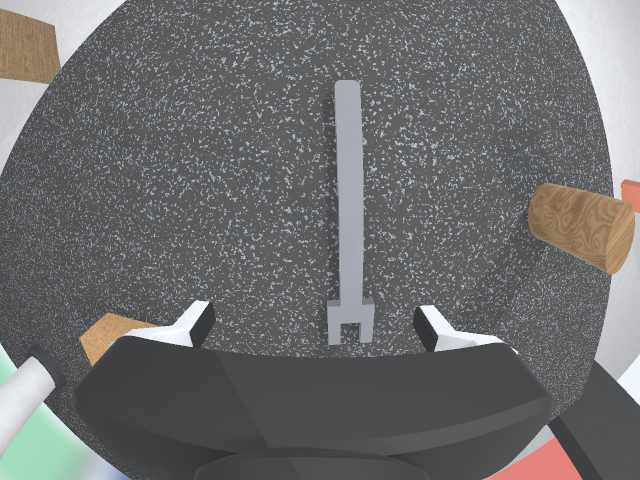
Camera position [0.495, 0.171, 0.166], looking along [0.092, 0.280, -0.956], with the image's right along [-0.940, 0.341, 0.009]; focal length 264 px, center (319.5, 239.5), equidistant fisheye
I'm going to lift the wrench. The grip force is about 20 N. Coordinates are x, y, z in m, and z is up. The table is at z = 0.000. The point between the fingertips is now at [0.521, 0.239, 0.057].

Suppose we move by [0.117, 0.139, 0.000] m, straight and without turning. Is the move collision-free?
Yes

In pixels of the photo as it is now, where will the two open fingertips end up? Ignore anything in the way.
[196, 451] and [303, 465]

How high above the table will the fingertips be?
0.057 m

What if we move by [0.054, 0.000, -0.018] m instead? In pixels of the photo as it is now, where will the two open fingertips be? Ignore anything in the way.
[159, 315] and [314, 328]

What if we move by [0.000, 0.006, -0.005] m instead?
[223, 314] and [412, 317]

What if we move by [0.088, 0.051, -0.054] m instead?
[184, 347] and [298, 358]

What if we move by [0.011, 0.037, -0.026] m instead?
[242, 339] and [395, 341]

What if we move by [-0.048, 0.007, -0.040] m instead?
[308, 264] and [459, 264]

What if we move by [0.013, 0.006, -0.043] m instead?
[224, 289] and [376, 294]

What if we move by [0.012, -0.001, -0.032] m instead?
[215, 287] and [378, 292]
